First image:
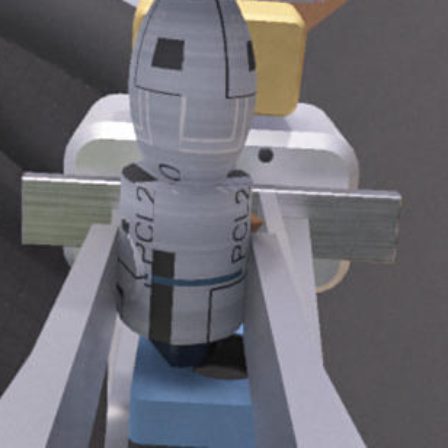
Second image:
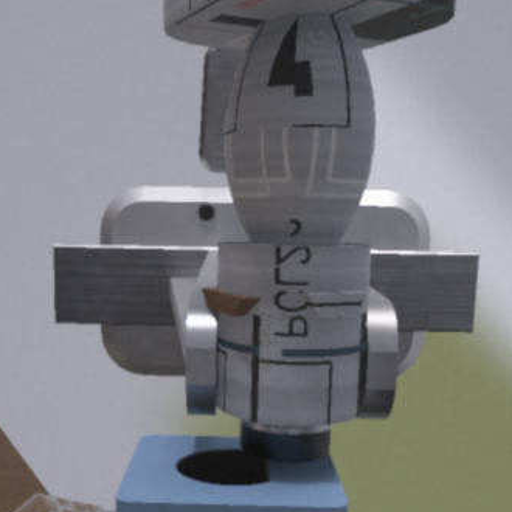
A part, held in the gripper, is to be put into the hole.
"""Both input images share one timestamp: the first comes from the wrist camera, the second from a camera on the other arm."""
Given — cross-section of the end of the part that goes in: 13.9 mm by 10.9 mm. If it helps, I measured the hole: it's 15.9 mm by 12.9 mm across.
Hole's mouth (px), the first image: [223, 353]
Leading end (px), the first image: [178, 346]
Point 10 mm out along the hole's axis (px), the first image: [227, 299]
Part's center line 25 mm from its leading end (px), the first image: [185, 205]
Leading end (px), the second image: [286, 447]
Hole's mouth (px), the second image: [232, 466]
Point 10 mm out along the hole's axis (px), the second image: [233, 399]
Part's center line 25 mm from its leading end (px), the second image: [292, 279]
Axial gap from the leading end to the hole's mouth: 2 mm
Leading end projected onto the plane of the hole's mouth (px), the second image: [285, 462]
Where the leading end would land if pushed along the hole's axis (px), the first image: [177, 359]

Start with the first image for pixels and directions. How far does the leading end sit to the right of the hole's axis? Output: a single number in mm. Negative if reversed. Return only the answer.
-8

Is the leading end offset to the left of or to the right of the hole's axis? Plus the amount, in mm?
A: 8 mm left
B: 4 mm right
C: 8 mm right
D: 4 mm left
A

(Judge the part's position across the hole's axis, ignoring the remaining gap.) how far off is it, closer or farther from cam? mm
closer, 3 mm

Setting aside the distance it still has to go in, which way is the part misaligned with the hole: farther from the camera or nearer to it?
Nearer

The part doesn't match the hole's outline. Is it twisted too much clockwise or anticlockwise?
anticlockwise
